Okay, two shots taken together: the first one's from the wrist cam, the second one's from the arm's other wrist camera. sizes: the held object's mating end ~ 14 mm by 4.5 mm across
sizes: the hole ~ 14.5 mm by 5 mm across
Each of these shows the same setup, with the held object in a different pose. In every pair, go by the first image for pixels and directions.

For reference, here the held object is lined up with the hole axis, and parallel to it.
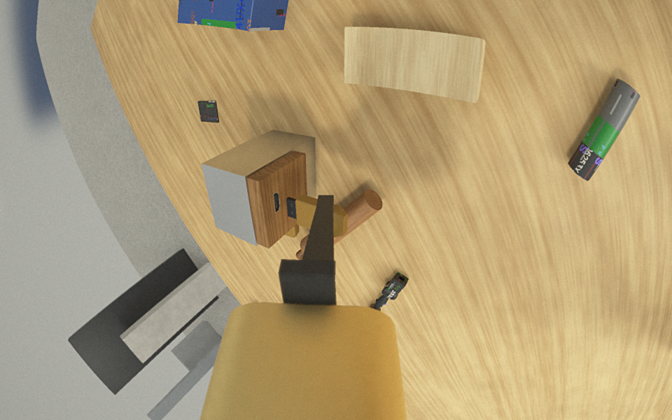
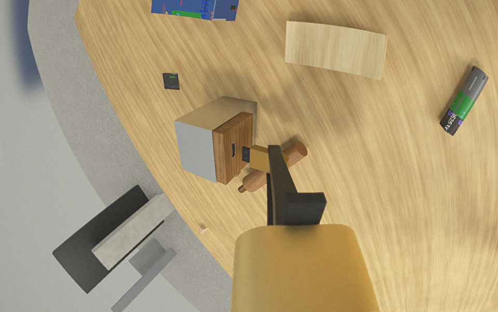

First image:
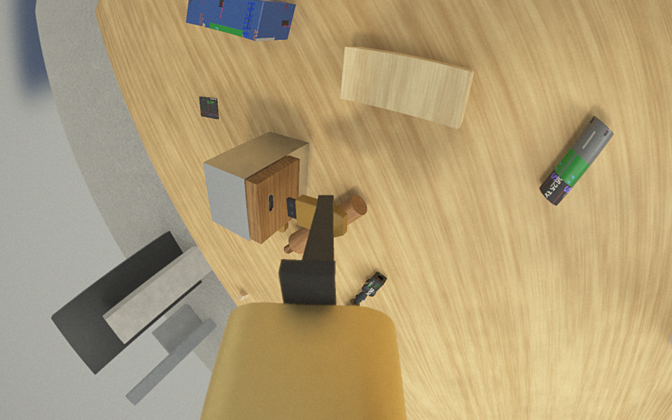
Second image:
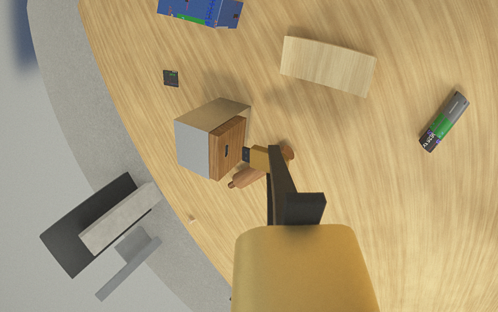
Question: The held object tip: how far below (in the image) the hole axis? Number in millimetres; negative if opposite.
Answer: -2.8

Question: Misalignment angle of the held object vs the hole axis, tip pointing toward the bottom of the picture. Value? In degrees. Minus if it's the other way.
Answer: 4

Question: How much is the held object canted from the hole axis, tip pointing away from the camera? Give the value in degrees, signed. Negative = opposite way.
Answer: 3

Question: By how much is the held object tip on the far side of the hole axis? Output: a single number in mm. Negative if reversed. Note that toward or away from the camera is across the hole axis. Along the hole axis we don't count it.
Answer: -15.8

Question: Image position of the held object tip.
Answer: [288, 205]

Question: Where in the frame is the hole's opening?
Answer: [271, 202]

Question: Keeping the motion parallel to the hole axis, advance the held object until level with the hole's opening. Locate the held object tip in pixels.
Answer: [261, 194]

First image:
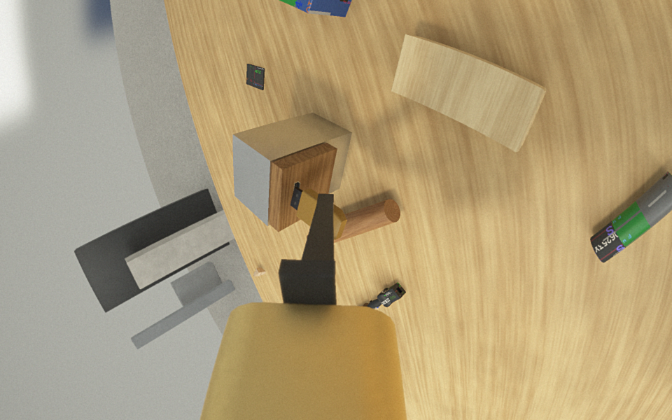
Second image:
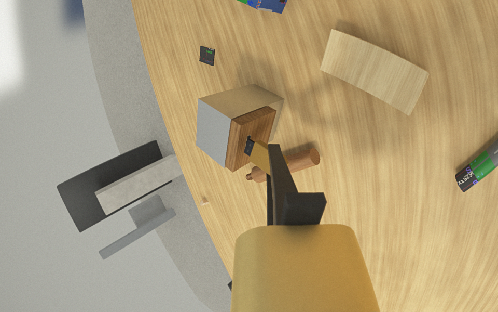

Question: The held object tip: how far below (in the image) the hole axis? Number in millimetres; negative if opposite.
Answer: 3.7

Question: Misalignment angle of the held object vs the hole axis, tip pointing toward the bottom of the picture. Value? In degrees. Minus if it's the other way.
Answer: 1

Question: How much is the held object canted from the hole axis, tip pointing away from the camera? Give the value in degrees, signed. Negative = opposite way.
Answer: 1

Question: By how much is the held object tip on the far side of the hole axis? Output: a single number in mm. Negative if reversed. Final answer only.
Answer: -3.9

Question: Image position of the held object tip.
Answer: [294, 195]

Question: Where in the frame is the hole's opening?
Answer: [296, 190]

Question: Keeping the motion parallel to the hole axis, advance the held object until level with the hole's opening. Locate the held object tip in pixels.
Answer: [290, 193]
